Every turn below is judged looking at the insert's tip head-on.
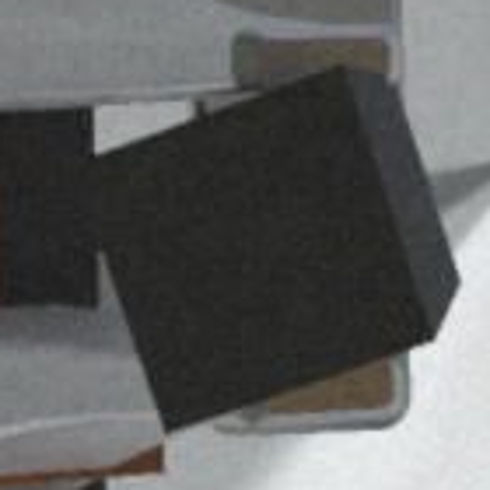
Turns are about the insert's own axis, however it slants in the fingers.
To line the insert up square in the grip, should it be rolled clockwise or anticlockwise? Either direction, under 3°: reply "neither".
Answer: clockwise
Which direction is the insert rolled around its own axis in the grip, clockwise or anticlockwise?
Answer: anticlockwise
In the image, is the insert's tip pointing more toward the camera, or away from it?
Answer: toward
